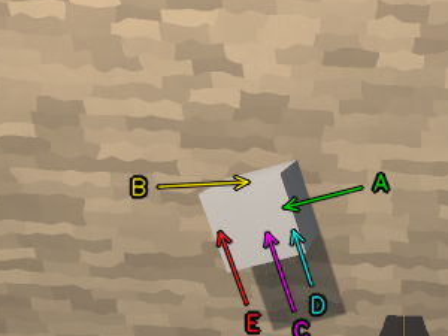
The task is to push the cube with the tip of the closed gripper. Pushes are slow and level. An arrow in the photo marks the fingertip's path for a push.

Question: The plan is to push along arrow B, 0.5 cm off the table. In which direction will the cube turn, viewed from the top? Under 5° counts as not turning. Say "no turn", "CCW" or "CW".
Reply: CW
